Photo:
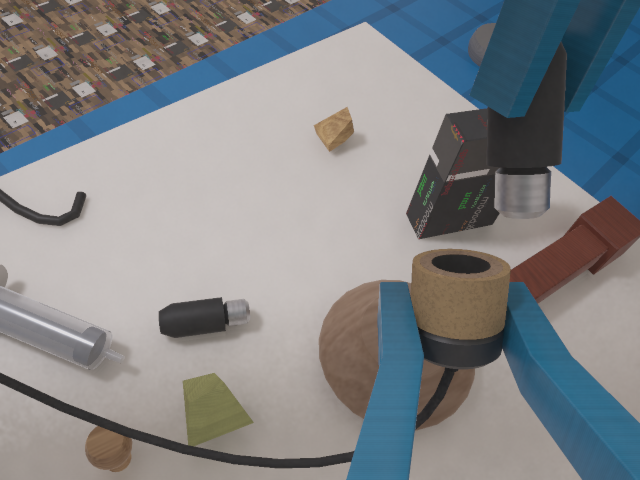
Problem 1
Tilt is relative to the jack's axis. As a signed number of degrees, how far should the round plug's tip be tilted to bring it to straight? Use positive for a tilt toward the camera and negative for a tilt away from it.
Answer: -3°
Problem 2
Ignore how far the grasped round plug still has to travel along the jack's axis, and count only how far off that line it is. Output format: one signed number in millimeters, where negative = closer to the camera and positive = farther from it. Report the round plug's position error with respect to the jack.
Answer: 20
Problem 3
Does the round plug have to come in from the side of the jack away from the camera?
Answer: Yes
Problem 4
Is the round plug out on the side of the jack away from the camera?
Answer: Yes
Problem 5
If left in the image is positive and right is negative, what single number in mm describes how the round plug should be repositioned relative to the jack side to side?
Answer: +14 mm
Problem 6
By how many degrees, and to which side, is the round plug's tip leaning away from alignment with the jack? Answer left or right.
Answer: 4 degrees, right
